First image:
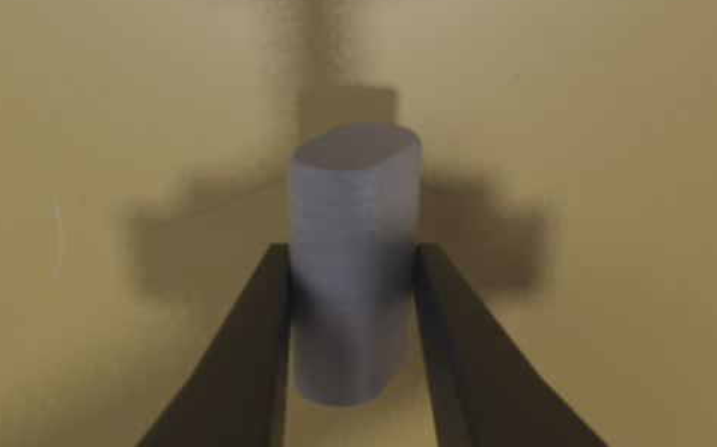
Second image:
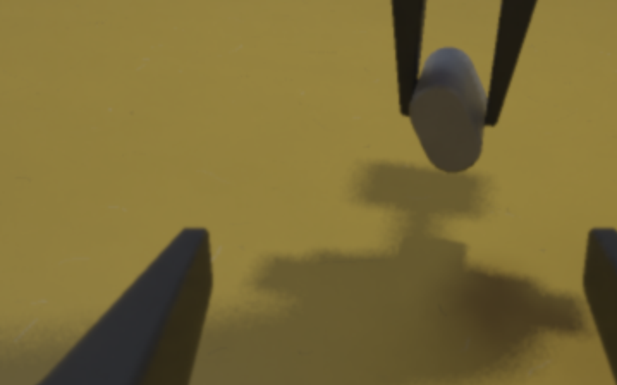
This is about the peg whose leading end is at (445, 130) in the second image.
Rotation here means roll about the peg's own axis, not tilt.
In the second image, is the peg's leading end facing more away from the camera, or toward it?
toward
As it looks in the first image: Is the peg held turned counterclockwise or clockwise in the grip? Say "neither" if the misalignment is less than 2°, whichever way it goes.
clockwise
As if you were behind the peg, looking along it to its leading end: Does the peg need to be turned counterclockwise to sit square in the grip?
yes
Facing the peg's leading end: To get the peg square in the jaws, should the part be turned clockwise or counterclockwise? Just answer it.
clockwise
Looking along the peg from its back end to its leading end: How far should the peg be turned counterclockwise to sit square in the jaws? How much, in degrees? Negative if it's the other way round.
31
